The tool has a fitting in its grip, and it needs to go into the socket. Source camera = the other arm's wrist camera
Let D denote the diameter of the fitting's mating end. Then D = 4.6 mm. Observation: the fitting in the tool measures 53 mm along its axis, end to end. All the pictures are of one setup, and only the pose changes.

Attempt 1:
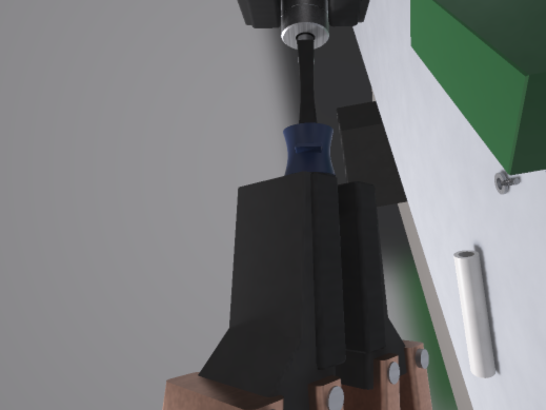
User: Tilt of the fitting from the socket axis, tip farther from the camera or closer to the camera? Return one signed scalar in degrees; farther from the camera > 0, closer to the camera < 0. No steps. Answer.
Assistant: 0
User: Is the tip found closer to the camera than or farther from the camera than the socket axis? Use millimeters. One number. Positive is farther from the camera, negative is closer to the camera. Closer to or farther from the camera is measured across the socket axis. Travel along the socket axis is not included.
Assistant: 0
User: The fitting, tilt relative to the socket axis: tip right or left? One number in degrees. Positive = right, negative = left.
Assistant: 0
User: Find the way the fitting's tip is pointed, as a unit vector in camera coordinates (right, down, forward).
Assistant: [-0.03, -0.97, 0.24]

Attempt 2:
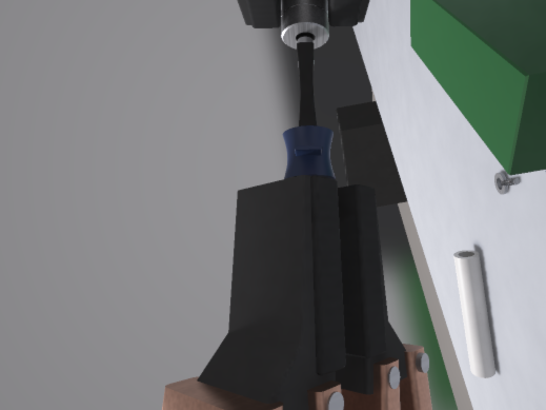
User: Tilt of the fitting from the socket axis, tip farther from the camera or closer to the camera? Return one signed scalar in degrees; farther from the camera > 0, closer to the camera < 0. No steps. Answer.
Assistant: 0
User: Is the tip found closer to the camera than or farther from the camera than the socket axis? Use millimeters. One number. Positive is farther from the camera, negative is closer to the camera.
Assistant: 0
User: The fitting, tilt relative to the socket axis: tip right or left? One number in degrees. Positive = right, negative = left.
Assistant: 0
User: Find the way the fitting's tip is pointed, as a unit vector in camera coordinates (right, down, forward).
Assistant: [-0.03, -0.97, 0.24]

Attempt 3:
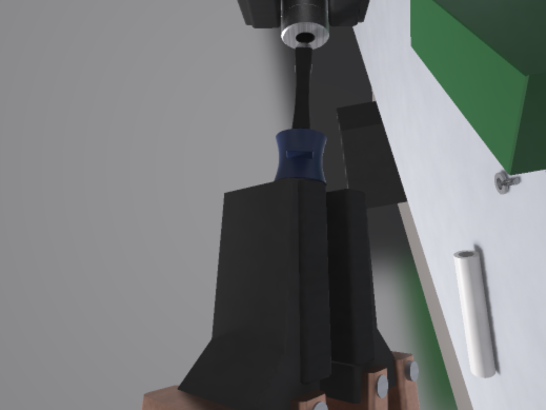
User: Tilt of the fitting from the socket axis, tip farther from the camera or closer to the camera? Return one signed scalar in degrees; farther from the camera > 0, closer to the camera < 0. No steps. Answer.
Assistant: 4
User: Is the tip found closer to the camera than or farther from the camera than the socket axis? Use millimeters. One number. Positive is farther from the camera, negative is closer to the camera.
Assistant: 1
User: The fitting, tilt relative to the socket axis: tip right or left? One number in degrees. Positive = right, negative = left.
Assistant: 3
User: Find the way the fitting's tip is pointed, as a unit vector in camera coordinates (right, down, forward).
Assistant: [0.02, -0.95, 0.30]

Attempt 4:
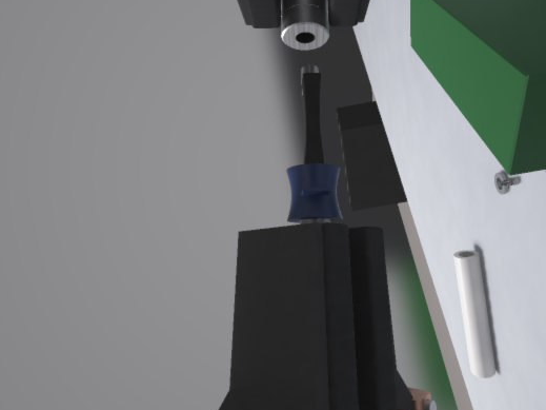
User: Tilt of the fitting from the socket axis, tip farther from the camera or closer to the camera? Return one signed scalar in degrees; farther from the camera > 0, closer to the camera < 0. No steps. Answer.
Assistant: 0
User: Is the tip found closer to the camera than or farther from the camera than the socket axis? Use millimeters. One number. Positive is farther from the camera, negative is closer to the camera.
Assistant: -3
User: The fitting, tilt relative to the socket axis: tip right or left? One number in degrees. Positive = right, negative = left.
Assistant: 0
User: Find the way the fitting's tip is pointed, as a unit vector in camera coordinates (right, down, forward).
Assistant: [-0.03, -0.97, 0.24]

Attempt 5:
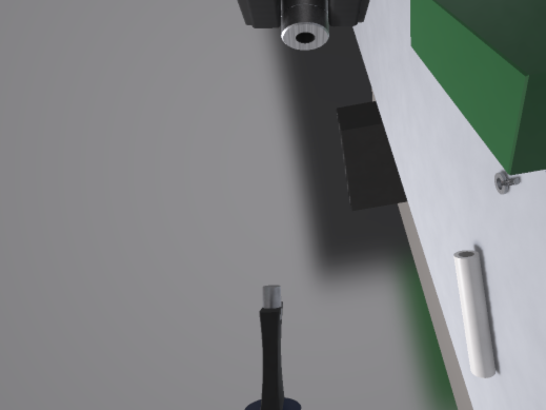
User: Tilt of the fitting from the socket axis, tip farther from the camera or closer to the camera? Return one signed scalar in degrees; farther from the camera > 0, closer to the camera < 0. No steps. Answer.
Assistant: -4
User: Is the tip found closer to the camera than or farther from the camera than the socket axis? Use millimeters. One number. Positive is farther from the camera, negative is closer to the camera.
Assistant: 4
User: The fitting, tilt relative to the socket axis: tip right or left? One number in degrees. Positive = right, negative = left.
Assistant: 0
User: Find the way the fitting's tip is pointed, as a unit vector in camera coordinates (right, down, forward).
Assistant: [-0.03, -0.98, 0.17]
